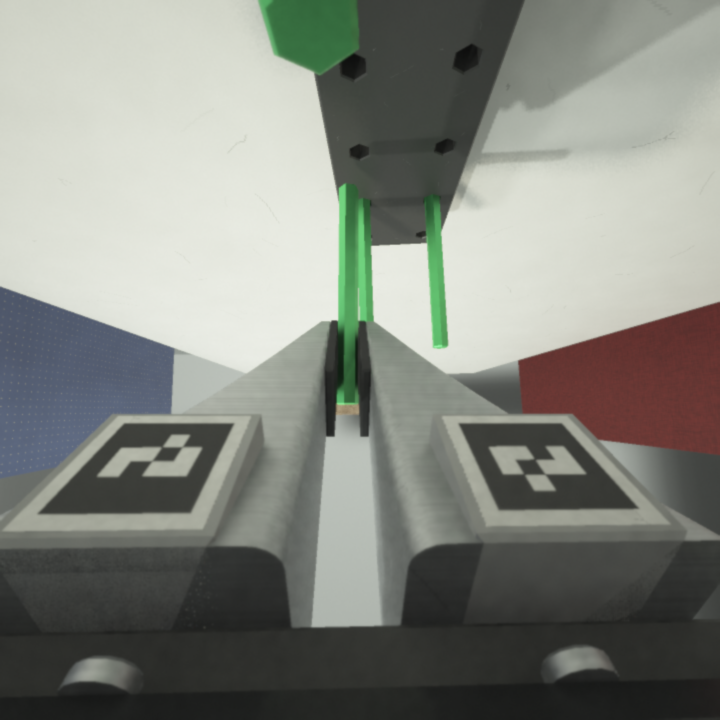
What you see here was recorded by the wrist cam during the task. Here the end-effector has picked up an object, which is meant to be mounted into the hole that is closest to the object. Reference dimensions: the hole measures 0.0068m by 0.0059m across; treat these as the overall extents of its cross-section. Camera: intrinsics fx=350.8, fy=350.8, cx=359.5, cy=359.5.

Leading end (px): (348, 188)
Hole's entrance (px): (359, 152)
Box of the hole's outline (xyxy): [350, 145, 369, 159]
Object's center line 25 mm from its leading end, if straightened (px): (350, 266)
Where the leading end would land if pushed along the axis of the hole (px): (348, 150)
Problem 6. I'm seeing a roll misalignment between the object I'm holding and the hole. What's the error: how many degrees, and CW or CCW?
15.1° CCW
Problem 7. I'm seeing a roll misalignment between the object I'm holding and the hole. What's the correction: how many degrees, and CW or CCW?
15.1° CW
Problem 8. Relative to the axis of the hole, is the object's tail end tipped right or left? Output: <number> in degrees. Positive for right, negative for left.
-1.6
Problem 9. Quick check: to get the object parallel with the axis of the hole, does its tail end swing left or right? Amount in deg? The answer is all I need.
1.6° right
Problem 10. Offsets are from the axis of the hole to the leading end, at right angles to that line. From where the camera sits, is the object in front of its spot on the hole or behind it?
in front
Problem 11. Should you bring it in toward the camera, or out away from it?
Out away from it
